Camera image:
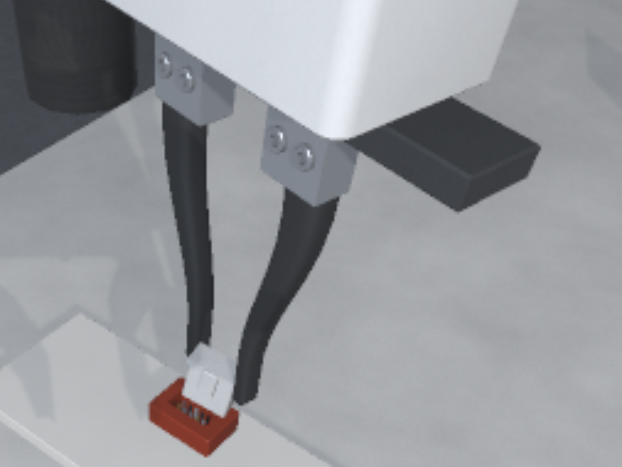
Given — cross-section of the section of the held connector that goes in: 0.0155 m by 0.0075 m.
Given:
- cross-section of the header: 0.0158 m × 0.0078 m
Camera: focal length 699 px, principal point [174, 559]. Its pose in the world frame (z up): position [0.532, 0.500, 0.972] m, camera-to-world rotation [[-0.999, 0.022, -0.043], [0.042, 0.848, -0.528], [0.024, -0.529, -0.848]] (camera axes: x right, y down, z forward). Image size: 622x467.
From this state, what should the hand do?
Tilt the held connector's tail end 8° to the left and 5° further from the camera, pivoting on its leading end. Twist it 11° clockwise, as seen from its tail end. Shift the held connector 0.41 cm to the left and 0.09 cm nearer to the camera. Then slide it straight in.
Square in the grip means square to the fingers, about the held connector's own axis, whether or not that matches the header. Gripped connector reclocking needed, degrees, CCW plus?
-24°
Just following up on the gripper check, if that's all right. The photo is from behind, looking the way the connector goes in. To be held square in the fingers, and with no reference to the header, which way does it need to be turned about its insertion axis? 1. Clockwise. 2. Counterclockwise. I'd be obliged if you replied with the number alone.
1
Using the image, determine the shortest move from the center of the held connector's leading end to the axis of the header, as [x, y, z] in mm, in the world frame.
[4.2, 0.4, 0.0]
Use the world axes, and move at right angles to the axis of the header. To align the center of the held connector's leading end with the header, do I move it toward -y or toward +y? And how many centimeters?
0.04 cm +y
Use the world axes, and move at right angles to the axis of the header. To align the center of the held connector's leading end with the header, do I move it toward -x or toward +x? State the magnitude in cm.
0.42 cm +x
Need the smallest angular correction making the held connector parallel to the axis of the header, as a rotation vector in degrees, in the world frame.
[6, 7, 0]
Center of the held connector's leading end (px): [207, 399]
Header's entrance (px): [194, 407]
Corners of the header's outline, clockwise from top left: [167, 402], [182, 389], [220, 412], [205, 426]
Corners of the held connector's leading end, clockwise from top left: [192, 379], [234, 403], [223, 418], [180, 394]
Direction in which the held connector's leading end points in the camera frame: [-0.16, 0.43, 0.89]
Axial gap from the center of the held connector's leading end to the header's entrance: 0.33 cm
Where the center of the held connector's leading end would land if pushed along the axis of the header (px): [207, 406]
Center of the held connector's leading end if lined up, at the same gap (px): [194, 400]
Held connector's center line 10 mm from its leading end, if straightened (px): [209, 375]
